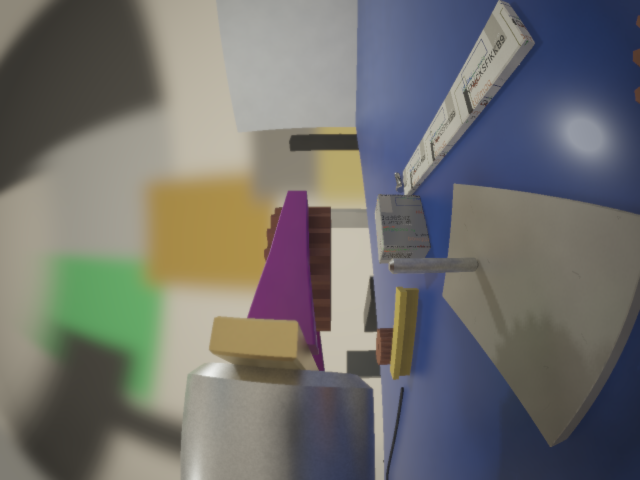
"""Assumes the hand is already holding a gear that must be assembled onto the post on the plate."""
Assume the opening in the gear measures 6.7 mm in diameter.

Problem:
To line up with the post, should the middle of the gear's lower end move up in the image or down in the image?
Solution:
up

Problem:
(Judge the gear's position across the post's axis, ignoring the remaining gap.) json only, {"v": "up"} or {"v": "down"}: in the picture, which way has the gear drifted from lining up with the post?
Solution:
{"v": "down"}

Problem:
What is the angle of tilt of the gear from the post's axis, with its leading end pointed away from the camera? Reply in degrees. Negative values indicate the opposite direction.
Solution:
1

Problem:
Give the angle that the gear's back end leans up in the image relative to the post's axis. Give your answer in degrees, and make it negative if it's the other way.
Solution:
0

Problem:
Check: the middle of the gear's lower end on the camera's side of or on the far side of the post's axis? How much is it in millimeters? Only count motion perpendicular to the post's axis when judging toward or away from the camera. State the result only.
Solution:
5.3 mm to the camera's side

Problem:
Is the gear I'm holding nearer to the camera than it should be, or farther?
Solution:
It's nearer than it should be.

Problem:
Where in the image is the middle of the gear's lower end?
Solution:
(330, 268)

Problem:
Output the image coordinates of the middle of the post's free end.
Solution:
(389, 266)

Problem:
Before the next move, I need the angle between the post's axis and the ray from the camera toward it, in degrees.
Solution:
79

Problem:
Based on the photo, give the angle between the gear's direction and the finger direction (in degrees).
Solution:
90

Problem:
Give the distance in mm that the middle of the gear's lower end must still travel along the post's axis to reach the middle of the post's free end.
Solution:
22.9 mm

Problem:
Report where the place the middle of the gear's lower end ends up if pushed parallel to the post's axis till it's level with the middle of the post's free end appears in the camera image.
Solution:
(391, 268)

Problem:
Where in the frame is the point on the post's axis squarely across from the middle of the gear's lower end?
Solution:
(331, 266)
